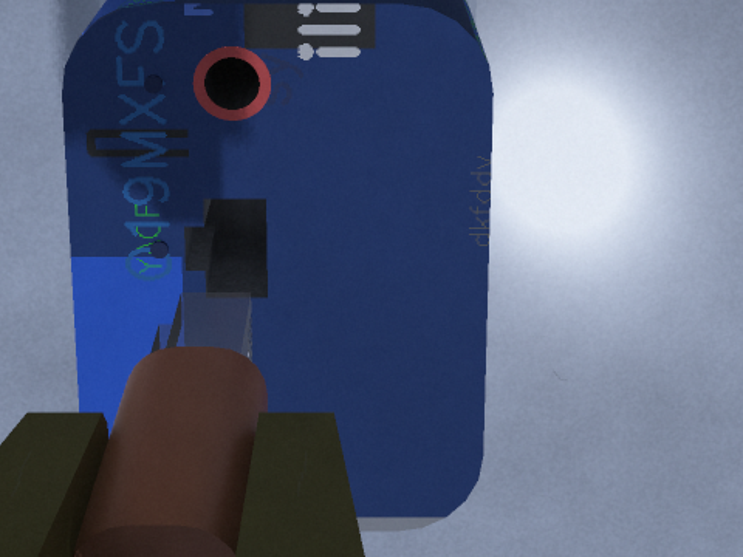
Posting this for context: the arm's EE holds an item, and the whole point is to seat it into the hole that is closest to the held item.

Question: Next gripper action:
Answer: It's lined up and straight, so guide it straight in.
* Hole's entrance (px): (235, 248)
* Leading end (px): (217, 346)
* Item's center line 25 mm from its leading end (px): (183, 517)
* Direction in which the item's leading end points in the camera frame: [0.00, -0.23, 0.97]
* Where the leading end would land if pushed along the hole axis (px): (236, 249)
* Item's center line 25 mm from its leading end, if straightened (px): (184, 518)
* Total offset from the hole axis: 0 mm
